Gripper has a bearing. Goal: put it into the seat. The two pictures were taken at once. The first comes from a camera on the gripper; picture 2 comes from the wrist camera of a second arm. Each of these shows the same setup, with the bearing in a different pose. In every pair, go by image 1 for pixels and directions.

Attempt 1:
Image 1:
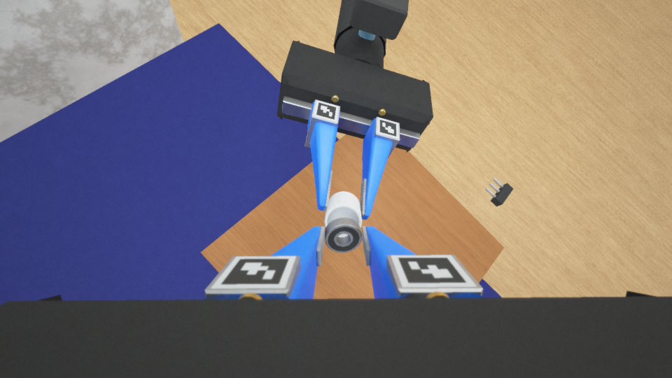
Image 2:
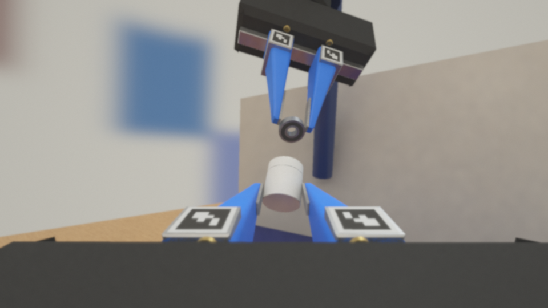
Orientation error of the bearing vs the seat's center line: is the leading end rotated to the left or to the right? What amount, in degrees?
7° left
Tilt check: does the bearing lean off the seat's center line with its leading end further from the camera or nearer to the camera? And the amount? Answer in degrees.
14° nearer
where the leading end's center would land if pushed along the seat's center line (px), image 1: (343, 213)
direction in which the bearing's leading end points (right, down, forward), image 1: [-0.10, -0.54, 0.84]

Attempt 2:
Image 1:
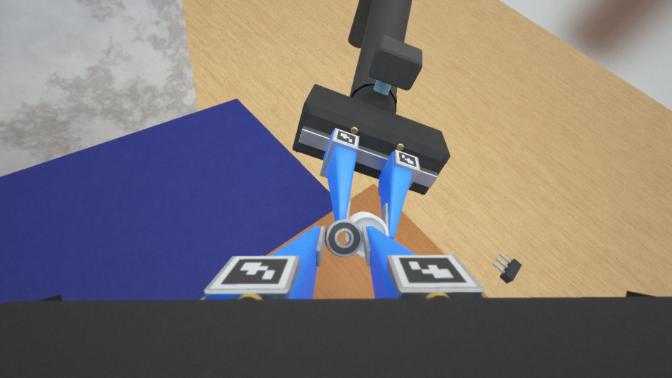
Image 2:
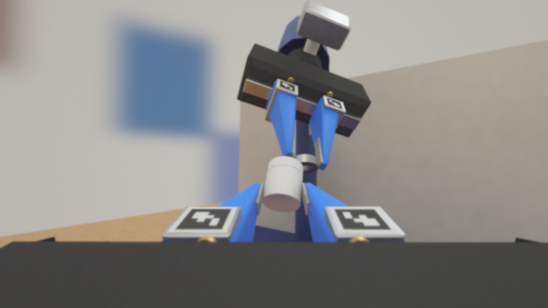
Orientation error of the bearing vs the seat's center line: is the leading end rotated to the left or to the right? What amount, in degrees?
9° left
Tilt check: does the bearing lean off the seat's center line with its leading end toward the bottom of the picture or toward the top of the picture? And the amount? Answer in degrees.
7° down
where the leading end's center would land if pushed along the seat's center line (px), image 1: (342, 237)
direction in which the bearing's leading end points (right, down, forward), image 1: [-0.16, 0.11, 0.98]
